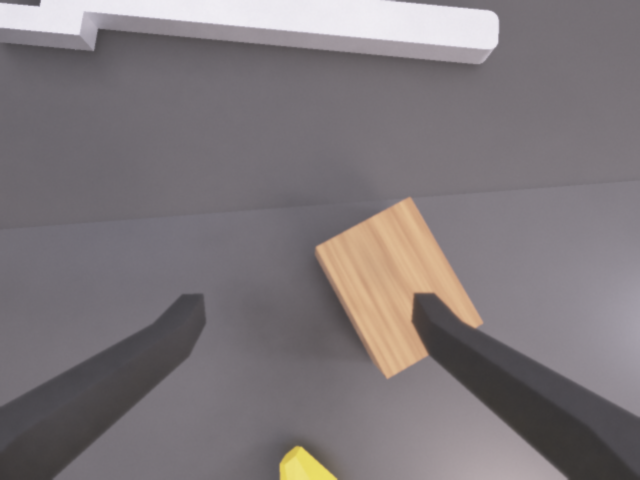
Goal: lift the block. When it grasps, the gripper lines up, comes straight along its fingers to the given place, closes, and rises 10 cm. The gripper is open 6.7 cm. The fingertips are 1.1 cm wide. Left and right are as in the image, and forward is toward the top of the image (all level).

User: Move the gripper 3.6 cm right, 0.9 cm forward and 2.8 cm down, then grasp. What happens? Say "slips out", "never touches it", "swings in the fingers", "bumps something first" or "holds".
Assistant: holds

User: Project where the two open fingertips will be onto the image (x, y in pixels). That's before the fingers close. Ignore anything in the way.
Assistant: (316, 283) and (481, 282)

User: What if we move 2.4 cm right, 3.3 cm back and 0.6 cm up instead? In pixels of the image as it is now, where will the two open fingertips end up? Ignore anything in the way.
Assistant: (277, 424) and (500, 420)

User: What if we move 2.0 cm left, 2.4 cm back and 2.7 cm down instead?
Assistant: (168, 369) and (342, 367)
